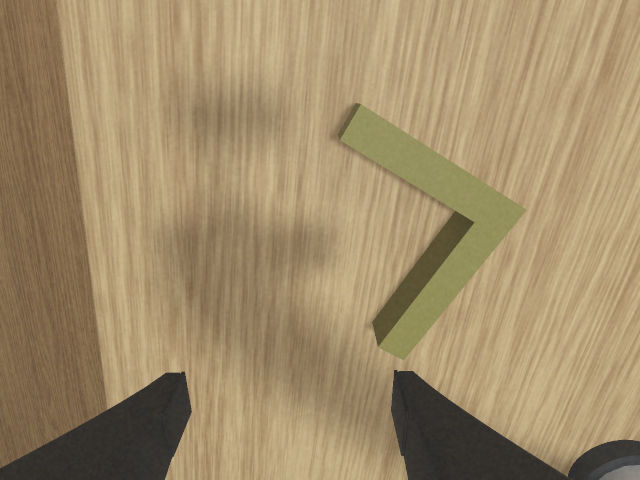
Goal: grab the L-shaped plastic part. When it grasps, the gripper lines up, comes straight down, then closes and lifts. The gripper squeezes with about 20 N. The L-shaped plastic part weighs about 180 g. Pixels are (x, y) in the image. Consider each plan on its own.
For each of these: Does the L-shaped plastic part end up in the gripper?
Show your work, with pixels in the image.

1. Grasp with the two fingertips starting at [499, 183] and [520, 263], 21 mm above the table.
Way in: a finger hits the L-shaped plastic part at [497, 191].
Answer: No

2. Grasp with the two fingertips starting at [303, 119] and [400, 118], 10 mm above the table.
Way in: a finger hits the L-shaped plastic part at [407, 134].
Answer: No
